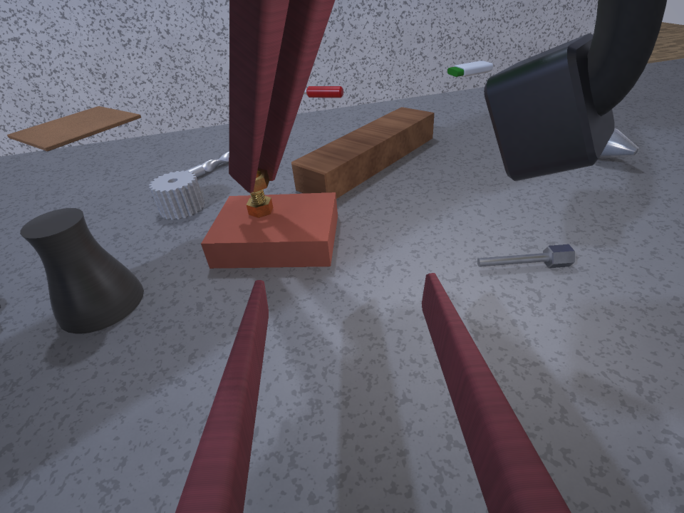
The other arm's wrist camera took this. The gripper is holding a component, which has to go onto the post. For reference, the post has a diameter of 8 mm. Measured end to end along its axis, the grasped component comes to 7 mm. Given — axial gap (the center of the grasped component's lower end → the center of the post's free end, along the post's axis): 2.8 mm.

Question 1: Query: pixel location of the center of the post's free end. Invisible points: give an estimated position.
[256, 190]
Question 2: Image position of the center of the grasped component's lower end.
[257, 185]
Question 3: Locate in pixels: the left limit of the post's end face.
[249, 191]
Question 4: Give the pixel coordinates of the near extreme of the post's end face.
[256, 193]
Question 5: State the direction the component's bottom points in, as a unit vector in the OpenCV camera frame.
[0.14, 0.73, 0.67]
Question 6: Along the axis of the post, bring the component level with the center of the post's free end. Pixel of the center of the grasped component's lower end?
[258, 190]
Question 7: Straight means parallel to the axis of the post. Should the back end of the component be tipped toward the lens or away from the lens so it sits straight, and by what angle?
Away from the lens, 4°
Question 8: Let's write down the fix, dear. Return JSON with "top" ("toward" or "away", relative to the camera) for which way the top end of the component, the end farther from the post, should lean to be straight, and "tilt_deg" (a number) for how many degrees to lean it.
{"top": "away", "tilt_deg": 4}
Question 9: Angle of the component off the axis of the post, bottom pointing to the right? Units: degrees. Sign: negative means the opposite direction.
5
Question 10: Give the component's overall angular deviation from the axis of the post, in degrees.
6°
